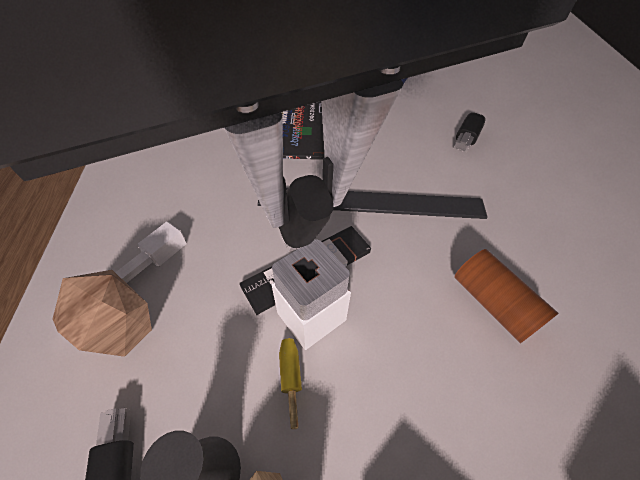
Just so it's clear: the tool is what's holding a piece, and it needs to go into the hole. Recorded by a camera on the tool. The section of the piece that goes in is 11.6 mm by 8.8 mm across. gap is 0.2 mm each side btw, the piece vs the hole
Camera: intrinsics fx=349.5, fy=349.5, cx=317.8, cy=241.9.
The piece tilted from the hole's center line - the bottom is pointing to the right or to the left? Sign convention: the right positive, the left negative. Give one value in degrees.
-11
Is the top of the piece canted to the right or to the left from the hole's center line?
right
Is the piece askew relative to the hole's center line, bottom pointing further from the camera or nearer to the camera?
further
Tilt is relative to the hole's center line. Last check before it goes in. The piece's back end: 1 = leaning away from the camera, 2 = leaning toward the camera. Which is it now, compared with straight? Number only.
2
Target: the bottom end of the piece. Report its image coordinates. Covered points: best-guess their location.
(290, 238)
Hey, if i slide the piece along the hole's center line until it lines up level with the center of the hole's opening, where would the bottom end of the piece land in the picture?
(292, 259)
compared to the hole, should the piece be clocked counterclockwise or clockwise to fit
counterclockwise
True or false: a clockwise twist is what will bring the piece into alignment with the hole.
False
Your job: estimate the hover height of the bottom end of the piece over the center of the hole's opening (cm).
1.7
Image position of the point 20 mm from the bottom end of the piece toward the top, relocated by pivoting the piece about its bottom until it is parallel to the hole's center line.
(287, 208)
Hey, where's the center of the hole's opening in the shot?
(305, 269)
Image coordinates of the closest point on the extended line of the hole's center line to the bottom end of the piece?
(304, 249)
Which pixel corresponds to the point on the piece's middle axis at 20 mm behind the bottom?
(298, 223)
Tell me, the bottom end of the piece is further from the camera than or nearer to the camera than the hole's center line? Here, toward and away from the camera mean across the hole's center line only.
further
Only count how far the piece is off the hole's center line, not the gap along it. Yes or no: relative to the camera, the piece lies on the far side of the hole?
Yes
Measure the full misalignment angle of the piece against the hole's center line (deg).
23
